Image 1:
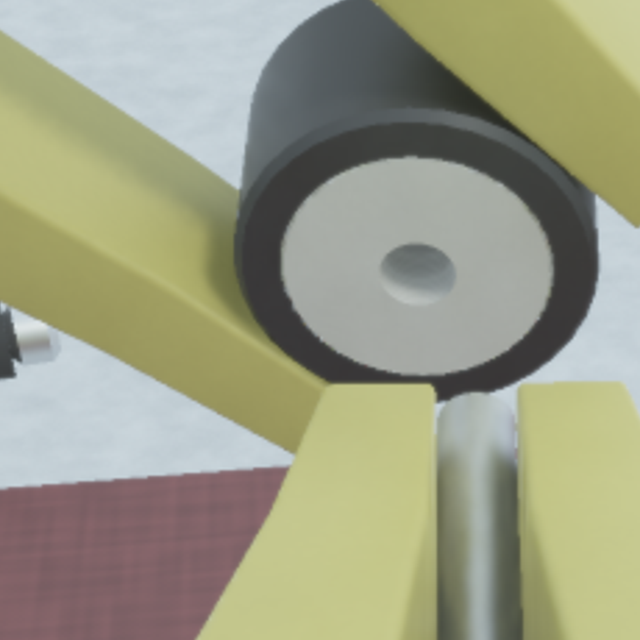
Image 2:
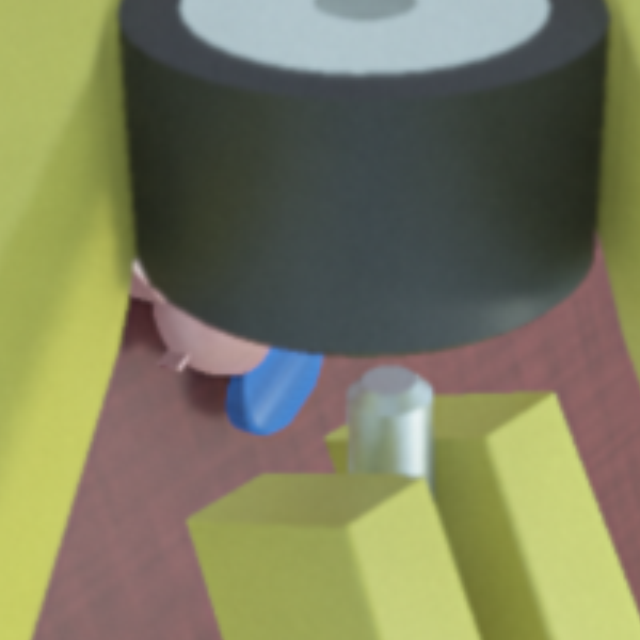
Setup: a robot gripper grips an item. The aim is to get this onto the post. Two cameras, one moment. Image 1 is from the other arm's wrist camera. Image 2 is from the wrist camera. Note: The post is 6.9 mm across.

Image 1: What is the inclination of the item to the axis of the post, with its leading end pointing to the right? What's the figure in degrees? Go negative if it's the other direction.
-1

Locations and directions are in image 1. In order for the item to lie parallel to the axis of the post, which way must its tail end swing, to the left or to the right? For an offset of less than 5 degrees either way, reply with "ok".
ok

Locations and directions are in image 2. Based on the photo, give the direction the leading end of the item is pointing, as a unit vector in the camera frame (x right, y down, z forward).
[-0.01, 0.86, 0.51]

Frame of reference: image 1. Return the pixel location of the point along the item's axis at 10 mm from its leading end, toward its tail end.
(419, 205)

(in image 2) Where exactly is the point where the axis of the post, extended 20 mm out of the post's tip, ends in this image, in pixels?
(384, 153)

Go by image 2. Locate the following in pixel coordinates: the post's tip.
(389, 380)

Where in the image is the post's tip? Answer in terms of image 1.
(476, 412)

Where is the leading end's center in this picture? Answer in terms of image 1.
(417, 274)

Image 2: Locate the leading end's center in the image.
(366, 245)

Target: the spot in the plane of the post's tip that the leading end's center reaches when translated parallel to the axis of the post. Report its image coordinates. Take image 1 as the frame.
(416, 389)

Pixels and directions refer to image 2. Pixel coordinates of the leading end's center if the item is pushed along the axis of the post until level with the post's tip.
(371, 419)

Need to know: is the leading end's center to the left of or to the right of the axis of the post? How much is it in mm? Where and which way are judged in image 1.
5 mm left

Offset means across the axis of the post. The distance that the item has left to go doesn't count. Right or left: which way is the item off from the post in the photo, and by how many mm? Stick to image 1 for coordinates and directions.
Left, 5 mm

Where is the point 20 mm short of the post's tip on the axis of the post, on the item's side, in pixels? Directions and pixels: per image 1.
(473, 266)

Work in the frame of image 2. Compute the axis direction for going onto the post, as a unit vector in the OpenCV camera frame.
[0.01, 0.86, 0.51]

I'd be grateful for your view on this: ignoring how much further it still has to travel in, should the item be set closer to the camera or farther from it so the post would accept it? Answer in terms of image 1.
farther

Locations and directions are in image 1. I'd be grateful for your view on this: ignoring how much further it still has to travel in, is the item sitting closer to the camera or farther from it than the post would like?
closer

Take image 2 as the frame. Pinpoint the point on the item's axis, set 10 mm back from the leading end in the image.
(365, 120)
